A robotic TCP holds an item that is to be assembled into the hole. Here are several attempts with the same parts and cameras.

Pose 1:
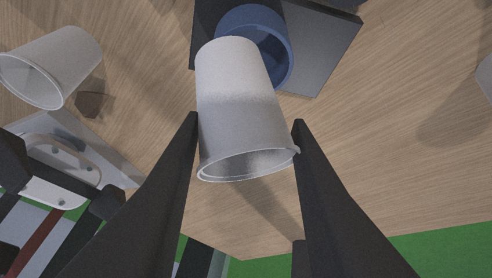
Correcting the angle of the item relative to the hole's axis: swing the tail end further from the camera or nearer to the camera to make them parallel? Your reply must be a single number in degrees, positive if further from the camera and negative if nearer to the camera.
-18
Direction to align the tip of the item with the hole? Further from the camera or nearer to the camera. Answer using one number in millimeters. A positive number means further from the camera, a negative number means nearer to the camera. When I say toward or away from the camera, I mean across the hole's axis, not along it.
7
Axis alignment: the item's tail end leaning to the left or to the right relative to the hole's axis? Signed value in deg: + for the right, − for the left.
13
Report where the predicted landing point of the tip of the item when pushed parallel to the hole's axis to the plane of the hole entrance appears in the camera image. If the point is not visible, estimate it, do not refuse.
(228, 53)
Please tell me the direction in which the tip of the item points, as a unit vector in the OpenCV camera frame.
[-0.19, -0.91, 0.37]
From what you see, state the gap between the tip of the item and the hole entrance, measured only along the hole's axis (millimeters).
7

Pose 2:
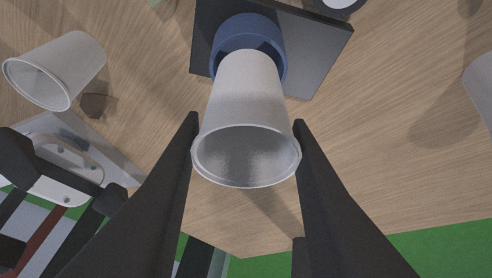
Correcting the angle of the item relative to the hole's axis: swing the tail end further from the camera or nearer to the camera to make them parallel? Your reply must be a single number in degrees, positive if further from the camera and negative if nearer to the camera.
0
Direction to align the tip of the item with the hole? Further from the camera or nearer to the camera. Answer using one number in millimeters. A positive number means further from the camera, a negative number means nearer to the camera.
3
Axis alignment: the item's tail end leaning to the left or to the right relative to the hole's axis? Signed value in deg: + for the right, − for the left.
0
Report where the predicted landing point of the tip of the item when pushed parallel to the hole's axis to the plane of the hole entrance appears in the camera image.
(247, 67)
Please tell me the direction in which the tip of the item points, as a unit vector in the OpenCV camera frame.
[0.02, -0.77, 0.64]
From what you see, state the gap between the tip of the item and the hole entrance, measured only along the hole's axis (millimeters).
10

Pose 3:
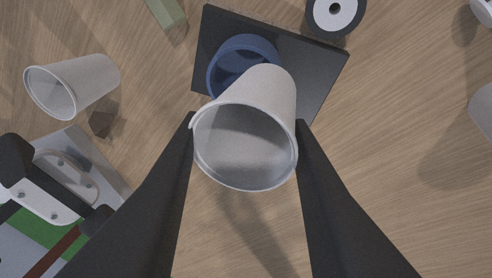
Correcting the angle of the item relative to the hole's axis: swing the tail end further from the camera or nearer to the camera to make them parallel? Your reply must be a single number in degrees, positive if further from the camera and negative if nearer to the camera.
0
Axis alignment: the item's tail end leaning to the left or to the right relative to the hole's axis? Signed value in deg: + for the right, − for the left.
-9
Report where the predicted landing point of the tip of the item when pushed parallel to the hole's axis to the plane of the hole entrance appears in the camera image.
(267, 86)
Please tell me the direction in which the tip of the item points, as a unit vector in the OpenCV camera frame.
[0.25, -0.56, 0.79]
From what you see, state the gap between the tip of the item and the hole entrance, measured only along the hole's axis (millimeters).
7

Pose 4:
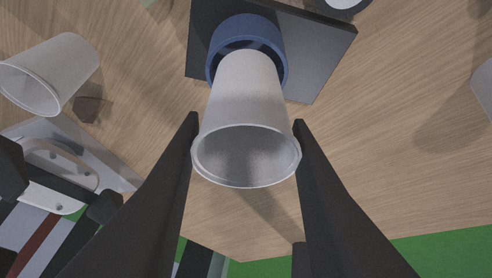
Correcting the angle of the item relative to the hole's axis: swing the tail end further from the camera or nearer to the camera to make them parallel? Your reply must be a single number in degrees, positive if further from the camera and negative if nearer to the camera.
0
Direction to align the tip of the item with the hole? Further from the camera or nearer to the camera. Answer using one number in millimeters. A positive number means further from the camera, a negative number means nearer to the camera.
0
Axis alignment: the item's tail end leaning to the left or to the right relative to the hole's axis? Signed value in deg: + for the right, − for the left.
0
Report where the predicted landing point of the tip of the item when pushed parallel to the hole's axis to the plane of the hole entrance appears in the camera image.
(246, 75)
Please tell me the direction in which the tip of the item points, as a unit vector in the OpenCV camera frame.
[0.01, -0.77, 0.64]
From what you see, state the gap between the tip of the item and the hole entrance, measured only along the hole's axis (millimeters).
1
